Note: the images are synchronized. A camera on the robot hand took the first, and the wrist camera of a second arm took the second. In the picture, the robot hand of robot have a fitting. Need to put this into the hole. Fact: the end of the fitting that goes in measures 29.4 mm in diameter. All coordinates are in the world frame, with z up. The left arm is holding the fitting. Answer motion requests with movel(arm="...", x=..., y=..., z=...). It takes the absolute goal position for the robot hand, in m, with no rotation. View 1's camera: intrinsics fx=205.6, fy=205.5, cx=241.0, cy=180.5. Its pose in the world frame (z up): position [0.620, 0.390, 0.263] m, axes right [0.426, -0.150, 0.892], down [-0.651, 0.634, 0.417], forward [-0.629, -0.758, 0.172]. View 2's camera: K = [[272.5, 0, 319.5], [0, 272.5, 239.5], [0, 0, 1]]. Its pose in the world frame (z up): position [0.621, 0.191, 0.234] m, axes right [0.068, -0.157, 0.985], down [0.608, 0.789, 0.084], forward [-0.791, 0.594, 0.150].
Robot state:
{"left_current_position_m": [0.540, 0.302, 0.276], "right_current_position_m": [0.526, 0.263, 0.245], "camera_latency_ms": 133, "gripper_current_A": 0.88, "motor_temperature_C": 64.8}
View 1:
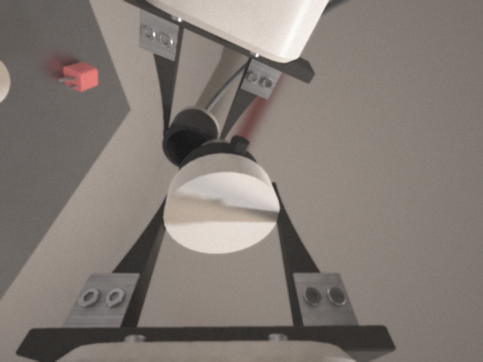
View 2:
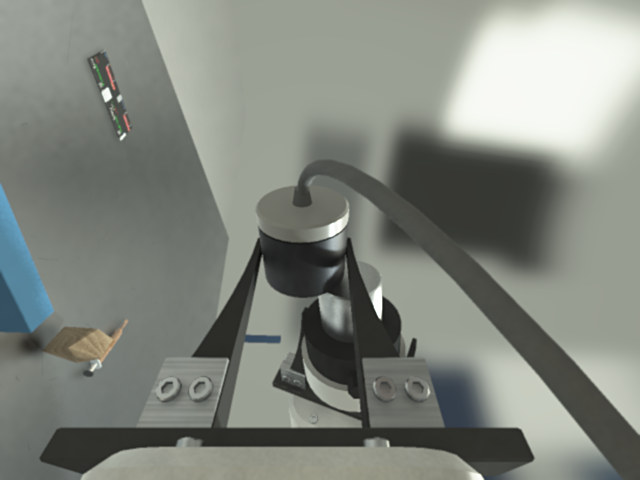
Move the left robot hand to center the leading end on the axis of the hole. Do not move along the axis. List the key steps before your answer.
Now at [0.540, 0.302, 0.276]
Move by [-0.004, 0.003, -0.019]
x: 0.540 - 0.004 = 0.536
y: 0.302 + 0.003 = 0.305
z: 0.276 - 0.019 = 0.257
Answer: movel(arm="left", x=0.536, y=0.305, z=0.257)

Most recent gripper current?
0.88 A
